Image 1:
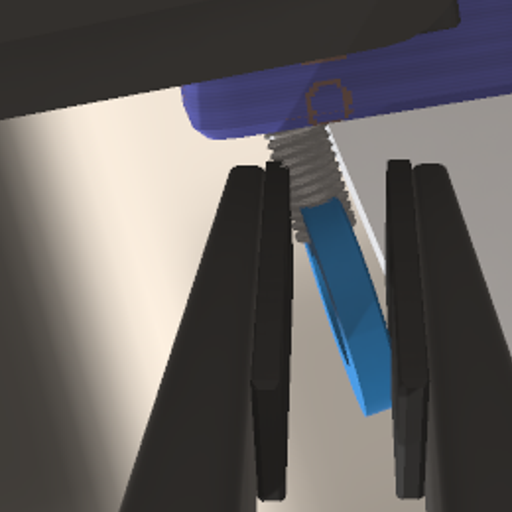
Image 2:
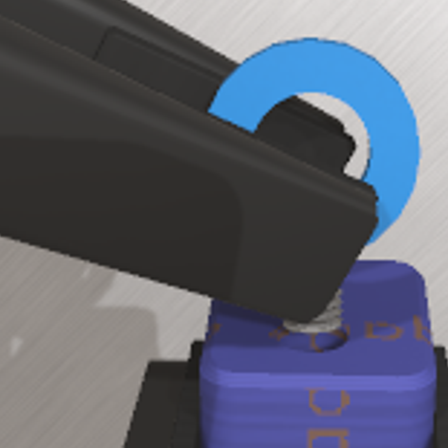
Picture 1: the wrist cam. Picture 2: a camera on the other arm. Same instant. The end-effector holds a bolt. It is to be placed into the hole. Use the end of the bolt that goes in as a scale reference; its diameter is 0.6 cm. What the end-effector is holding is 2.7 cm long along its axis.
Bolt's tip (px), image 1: (293, 125)
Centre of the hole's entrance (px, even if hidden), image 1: (293, 111)
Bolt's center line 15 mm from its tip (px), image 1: (341, 280)
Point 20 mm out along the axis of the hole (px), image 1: (322, 324)
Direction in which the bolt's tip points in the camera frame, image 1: [-0.29, -0.95, -0.11]
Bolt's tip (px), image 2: (312, 325)
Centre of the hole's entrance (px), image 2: (312, 336)
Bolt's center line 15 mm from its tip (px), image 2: (310, 172)
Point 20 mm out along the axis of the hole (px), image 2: (316, 139)
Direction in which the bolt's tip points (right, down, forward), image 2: [0.01, 0.93, 0.36]
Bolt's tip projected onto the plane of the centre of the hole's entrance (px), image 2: (311, 337)
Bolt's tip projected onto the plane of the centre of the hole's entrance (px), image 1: (292, 111)
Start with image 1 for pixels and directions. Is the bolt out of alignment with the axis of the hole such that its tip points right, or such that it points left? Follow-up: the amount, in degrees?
9° left
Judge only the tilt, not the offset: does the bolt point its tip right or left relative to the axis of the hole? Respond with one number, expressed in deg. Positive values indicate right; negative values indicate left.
-9
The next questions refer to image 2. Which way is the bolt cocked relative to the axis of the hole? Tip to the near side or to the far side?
Near side
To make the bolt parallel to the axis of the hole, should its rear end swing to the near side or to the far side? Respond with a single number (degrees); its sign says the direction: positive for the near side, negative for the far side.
9
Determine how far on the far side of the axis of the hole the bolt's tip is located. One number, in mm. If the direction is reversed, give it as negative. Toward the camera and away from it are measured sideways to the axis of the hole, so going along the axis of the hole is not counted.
0
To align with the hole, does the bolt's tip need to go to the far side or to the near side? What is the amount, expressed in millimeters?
0 mm
